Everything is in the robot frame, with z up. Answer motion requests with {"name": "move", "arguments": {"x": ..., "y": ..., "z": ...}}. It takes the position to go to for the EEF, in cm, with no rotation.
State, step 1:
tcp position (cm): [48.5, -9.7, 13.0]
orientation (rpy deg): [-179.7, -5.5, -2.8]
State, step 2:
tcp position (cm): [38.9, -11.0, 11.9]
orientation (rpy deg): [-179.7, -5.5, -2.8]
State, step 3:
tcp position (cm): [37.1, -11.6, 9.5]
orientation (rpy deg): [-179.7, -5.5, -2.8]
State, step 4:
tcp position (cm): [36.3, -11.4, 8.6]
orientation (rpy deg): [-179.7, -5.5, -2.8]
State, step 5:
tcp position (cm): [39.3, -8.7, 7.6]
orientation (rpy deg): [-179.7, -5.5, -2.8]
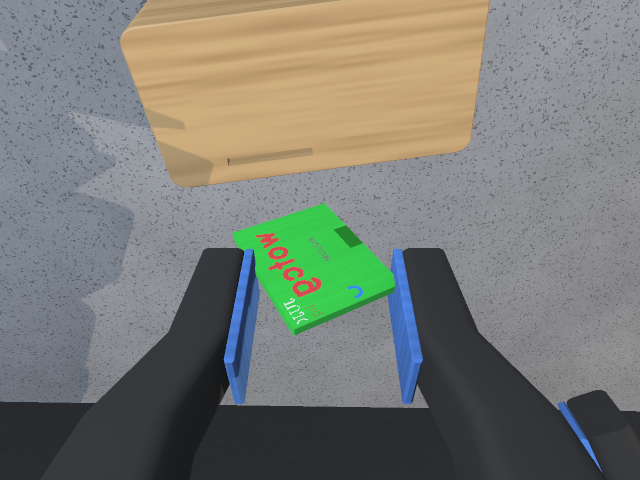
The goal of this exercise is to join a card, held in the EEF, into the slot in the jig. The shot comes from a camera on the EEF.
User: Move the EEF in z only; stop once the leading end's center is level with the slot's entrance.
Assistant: {"name": "move", "arguments": {"x": 39.3, "y": -8.7, "z": 4.7}}
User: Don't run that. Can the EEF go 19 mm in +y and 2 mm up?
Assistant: {"name": "move", "arguments": {"x": 39.3, "y": -6.8, "z": 7.8}}
